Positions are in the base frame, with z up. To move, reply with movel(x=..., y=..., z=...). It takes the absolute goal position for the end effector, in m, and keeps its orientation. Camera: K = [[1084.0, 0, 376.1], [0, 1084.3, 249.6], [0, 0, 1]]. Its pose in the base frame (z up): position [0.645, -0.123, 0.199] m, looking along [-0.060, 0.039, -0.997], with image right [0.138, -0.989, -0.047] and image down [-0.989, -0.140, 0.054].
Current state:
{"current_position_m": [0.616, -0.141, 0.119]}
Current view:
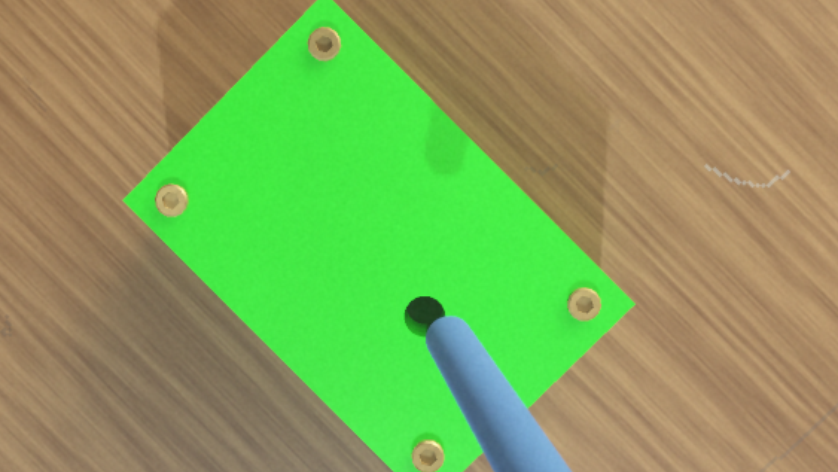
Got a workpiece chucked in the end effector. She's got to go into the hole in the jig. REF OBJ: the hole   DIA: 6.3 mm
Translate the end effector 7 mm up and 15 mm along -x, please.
movel(x=0.601, y=-0.141, z=0.126)
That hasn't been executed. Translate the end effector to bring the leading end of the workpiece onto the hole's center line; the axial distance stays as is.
movel(x=0.615, y=-0.138, z=0.119)
